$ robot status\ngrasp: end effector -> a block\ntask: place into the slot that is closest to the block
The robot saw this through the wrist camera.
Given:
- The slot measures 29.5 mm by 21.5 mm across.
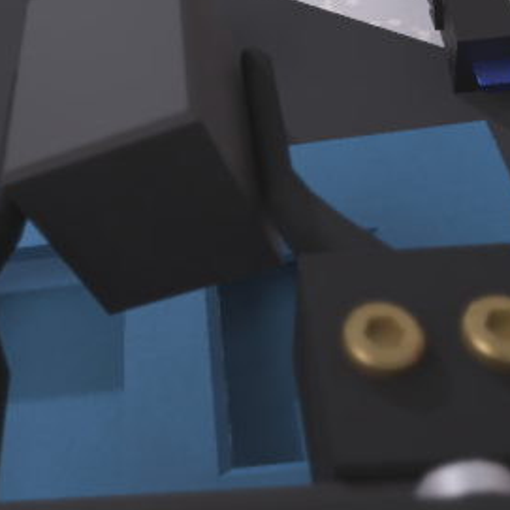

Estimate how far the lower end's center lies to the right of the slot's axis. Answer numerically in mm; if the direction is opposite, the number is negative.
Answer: -11.0
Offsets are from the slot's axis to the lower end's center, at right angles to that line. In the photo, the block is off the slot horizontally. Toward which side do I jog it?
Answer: The right side
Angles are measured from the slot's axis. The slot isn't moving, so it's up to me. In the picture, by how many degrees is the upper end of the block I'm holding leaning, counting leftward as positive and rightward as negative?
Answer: 15°
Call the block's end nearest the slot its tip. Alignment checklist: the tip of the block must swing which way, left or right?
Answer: left
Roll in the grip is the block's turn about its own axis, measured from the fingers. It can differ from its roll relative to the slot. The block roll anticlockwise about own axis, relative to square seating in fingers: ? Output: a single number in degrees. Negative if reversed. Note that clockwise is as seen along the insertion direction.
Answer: 0
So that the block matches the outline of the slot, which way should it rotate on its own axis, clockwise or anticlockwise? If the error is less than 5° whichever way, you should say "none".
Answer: none
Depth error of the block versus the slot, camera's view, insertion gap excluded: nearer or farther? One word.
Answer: farther
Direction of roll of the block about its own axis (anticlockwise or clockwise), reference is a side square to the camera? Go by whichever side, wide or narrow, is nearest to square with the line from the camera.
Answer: clockwise
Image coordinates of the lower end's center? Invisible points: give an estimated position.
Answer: [190, 194]
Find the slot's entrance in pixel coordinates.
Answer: [306, 339]
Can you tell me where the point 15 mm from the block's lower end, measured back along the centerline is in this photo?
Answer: [131, 101]
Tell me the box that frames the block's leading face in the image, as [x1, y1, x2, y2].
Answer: [119, 93, 277, 311]
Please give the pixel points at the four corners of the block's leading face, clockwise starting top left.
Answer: [121, 137], [250, 93], [277, 265], [119, 311]
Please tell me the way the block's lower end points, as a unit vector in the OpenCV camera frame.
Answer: [0.40, 0.68, 0.61]
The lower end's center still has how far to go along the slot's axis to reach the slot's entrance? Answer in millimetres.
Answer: 26.8 mm
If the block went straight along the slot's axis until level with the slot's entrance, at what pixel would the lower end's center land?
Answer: [218, 335]
